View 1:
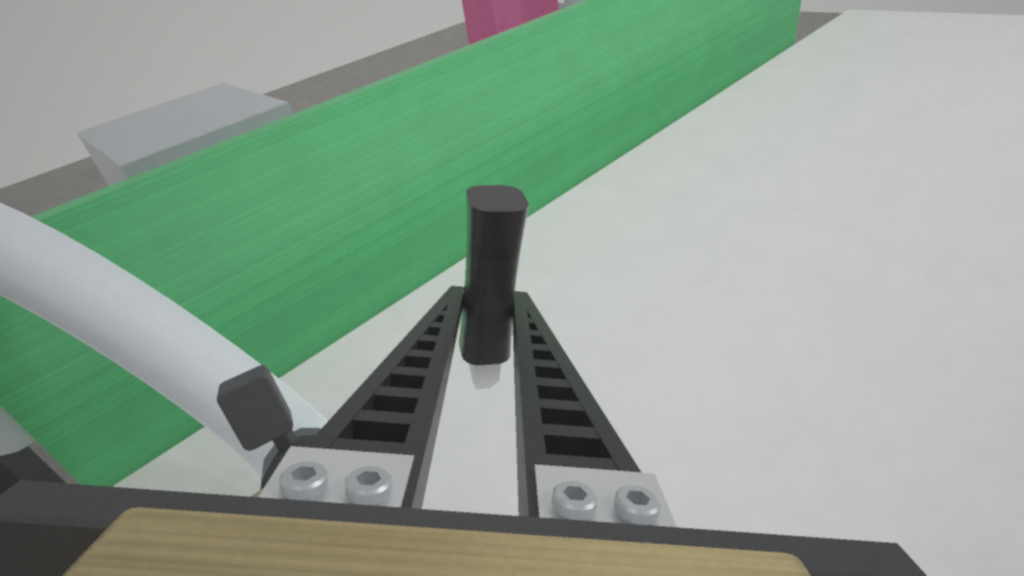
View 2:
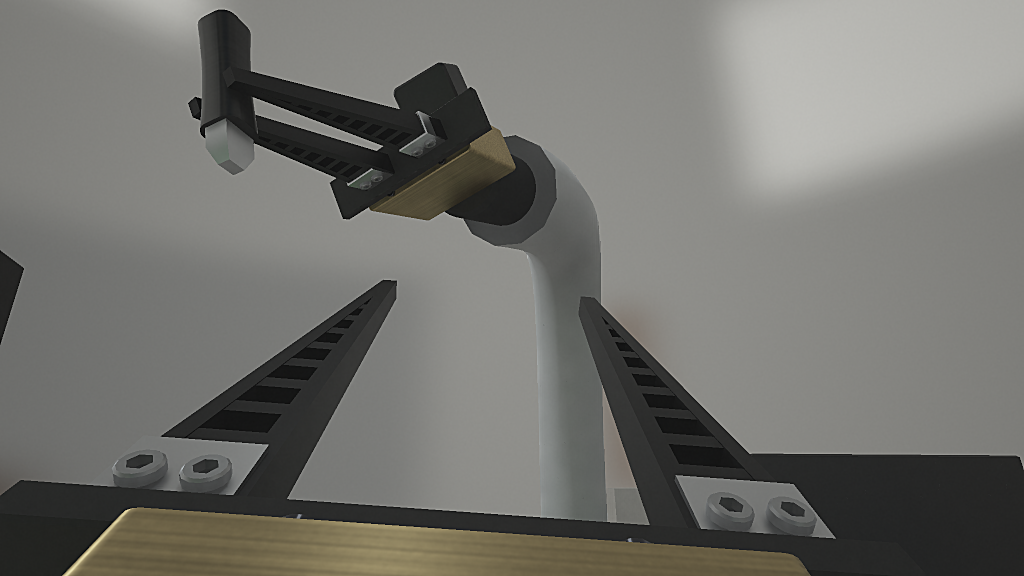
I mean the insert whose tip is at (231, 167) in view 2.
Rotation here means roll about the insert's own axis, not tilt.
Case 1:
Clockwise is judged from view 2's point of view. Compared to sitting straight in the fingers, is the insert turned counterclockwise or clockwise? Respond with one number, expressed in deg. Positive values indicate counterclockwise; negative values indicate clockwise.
-13
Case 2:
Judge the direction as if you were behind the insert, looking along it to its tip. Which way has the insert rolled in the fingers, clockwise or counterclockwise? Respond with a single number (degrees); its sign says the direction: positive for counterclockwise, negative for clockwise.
13
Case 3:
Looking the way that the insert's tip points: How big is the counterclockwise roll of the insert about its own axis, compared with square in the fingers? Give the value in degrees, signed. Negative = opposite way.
13
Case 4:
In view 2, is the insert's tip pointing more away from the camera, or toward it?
Toward
